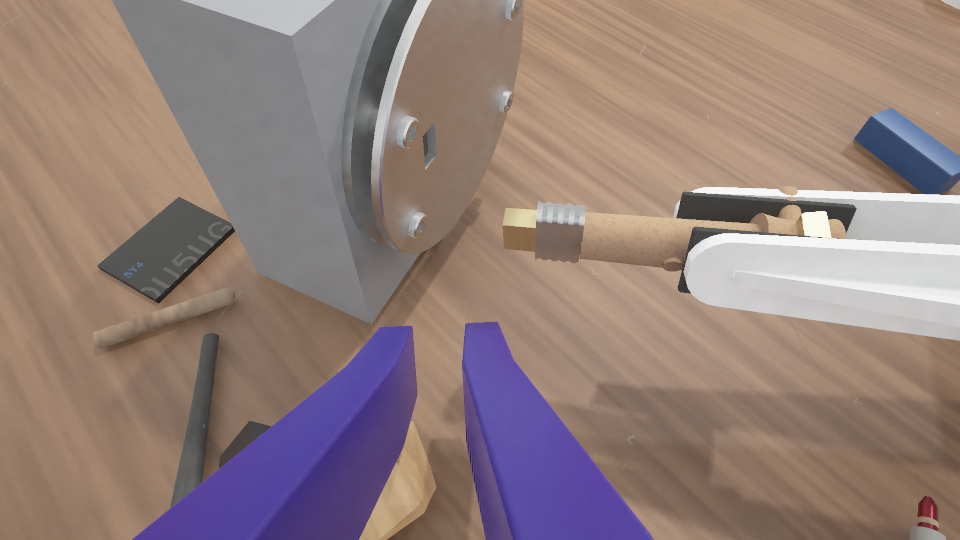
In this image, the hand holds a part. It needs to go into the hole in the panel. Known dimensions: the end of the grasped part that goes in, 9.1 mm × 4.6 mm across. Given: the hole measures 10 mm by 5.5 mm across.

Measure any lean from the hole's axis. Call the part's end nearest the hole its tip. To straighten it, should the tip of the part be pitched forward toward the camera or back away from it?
The tip should be pitched back away from the camera.

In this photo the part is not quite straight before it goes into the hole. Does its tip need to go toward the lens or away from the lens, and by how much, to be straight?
Away from the lens, 7°

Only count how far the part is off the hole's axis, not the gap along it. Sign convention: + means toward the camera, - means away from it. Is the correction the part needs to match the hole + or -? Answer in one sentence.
The correction is -.

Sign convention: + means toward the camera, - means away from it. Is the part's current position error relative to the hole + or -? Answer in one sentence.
The error is +.

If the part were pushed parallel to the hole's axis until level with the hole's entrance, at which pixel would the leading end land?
[411, 193]

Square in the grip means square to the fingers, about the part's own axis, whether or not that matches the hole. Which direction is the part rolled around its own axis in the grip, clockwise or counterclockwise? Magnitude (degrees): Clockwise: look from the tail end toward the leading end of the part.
counterclockwise, 26°

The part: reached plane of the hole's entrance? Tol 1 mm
no

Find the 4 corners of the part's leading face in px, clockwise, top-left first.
[505, 208], [506, 231], [503, 247], [502, 225]

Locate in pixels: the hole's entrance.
[430, 146]

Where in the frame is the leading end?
[504, 228]

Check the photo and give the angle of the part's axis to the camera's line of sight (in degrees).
84°

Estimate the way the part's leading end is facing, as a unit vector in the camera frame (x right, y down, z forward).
[-0.99, -0.10, 0.14]

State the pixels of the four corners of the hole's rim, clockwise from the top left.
[434, 121], [436, 155], [425, 170], [422, 136]

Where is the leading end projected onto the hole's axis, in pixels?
[523, 180]

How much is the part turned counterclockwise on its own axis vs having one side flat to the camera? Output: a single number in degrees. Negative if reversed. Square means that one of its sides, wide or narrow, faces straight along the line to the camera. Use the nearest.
-34

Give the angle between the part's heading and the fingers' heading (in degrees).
0°
